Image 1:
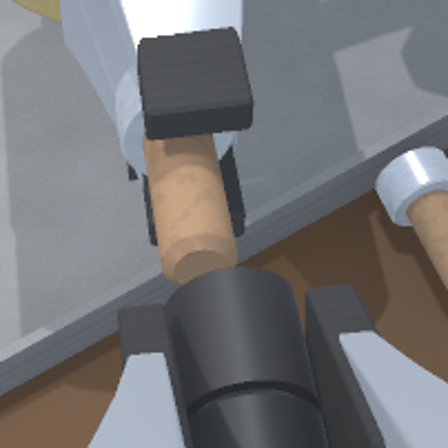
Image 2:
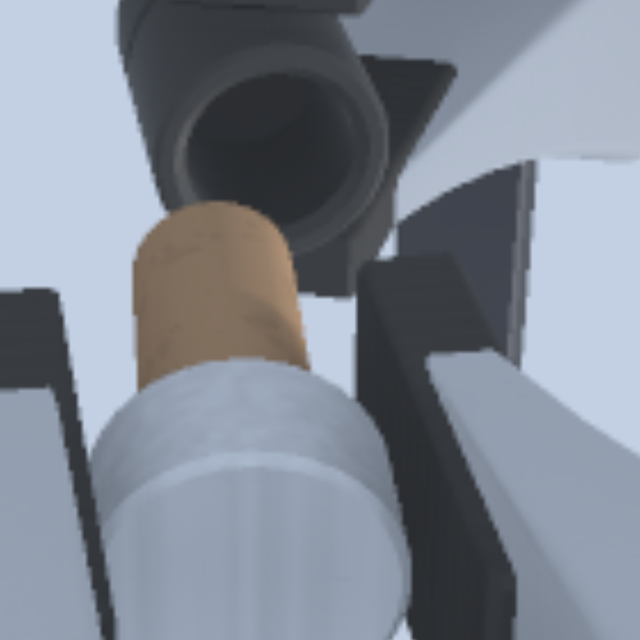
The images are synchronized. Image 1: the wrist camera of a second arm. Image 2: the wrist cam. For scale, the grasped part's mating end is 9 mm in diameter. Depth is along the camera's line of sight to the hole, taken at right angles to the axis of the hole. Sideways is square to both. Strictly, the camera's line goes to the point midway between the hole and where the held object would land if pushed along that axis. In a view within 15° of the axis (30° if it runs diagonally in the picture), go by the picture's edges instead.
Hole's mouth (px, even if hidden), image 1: (228, 305)
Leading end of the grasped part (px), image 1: (200, 269)
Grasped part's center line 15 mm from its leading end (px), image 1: (185, 182)
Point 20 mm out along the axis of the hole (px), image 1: (204, 170)
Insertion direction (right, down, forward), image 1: [0.04, 0.84, -0.54]
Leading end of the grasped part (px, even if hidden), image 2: (210, 262)
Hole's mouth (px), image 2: (271, 158)
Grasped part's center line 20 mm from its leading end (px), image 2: (231, 448)
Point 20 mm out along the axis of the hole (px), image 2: (331, 316)
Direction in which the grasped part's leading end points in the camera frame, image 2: [0.09, -0.56, 0.82]
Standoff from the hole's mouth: 9.3 mm
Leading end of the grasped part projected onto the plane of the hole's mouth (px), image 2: (189, 191)
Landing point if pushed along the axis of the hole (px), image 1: (211, 334)

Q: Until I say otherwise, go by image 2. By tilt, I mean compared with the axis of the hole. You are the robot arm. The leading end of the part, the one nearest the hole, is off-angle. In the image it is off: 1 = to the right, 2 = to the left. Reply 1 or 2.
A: 1

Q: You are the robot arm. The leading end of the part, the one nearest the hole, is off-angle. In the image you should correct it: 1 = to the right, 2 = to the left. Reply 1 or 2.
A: 2

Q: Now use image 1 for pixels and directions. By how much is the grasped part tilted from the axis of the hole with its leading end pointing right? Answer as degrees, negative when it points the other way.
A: 0.8

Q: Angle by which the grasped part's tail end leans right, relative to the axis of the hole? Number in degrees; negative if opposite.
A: -0.8
